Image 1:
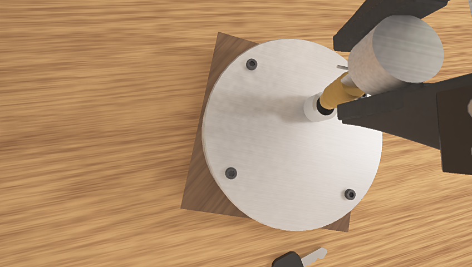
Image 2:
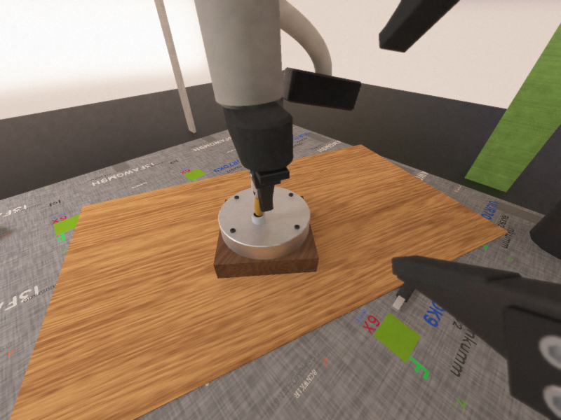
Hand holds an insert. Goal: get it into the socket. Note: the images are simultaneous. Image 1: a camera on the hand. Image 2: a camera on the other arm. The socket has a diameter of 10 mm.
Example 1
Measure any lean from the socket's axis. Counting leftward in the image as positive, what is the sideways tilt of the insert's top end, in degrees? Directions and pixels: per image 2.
-8°
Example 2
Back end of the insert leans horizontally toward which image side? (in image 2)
Right
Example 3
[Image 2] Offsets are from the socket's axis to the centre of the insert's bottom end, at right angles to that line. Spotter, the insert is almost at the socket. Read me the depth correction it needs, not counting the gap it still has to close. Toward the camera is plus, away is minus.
-1 mm
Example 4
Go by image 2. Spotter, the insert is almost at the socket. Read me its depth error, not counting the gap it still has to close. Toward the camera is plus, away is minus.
+1 mm
